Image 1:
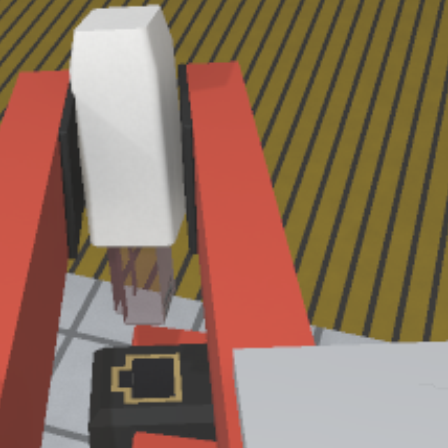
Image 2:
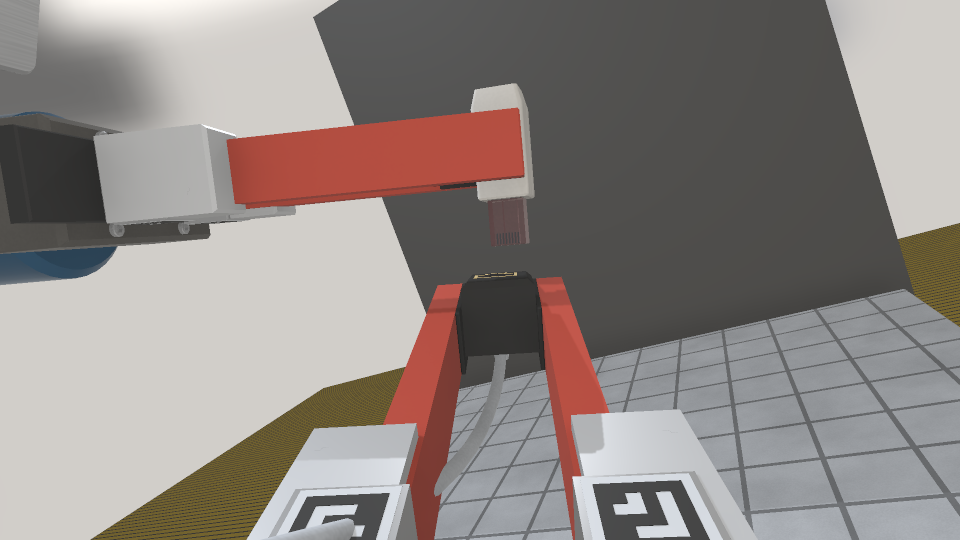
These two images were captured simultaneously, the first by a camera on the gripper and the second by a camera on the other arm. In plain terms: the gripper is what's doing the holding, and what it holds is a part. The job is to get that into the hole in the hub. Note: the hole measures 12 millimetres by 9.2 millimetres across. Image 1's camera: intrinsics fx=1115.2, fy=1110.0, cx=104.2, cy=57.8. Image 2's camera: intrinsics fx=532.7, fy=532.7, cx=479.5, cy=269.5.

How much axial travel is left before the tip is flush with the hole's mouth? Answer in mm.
9.7 mm

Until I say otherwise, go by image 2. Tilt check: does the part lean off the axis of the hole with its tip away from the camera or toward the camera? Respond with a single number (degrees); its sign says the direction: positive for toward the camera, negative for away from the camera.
2.7

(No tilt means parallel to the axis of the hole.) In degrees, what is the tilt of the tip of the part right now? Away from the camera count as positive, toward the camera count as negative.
-2.7°

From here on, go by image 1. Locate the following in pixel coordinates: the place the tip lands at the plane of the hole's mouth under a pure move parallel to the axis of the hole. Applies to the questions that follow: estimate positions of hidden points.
[153, 359]

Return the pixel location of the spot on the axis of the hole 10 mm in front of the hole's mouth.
[149, 323]

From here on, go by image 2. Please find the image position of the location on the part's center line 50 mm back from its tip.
[498, 91]

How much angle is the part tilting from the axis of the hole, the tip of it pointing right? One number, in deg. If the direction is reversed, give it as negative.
0.3

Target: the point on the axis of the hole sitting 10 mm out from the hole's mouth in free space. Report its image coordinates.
[493, 245]

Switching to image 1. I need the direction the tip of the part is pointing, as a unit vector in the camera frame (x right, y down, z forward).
[0.11, 0.95, 0.28]

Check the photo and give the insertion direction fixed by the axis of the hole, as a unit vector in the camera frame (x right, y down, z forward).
[0.06, 0.96, 0.27]

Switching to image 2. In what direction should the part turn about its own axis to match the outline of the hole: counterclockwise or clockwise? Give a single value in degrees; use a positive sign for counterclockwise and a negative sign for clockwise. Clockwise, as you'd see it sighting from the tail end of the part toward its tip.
11.1

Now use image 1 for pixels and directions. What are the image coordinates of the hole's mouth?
[152, 377]

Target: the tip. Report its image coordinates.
[150, 307]

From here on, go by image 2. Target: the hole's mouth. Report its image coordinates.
[495, 275]

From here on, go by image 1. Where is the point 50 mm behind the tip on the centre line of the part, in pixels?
[118, 19]

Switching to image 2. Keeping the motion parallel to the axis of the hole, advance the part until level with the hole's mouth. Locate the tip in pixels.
[512, 274]

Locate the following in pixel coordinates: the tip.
[510, 245]

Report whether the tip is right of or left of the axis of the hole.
right

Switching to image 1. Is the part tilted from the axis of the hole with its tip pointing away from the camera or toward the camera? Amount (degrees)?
away, 0.4°
